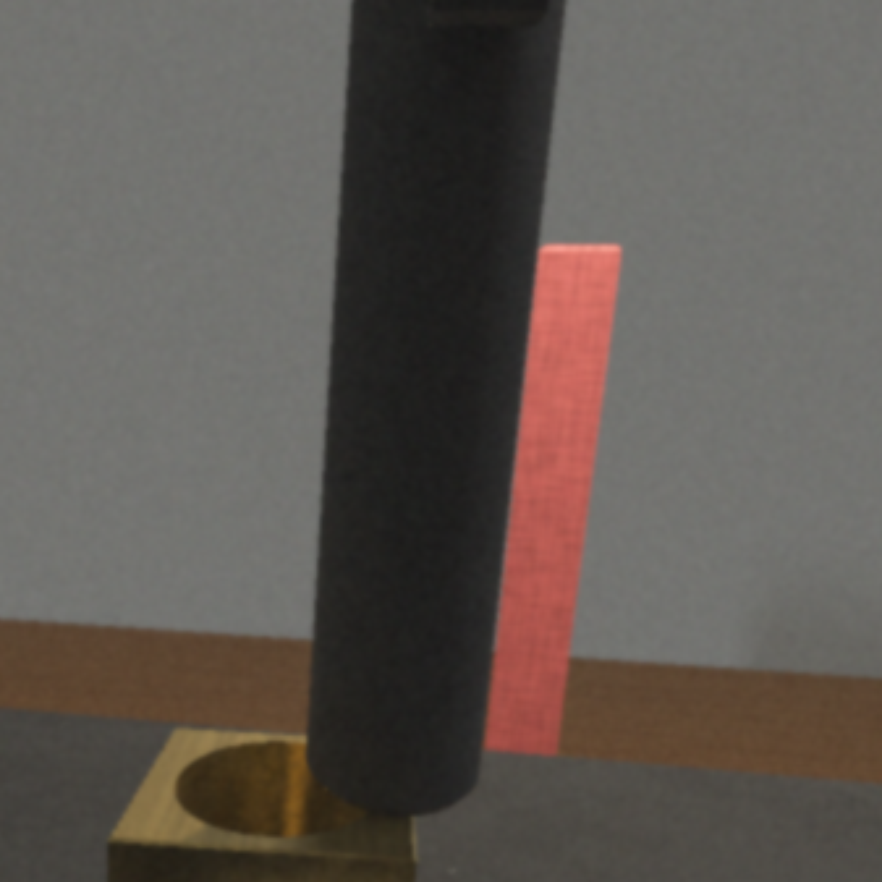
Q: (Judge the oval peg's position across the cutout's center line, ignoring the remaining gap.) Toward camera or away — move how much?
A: 7.0 mm toward the camera.
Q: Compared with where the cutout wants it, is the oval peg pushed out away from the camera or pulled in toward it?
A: Pushed out
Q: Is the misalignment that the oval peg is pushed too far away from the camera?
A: Yes
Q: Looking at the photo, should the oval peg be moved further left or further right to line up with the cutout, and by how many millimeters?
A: Further left, 13.8 mm
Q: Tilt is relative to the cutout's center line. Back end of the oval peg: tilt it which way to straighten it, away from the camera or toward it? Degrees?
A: Away from the camera, 2°
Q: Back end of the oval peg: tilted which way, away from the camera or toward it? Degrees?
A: Toward the camera, 2°
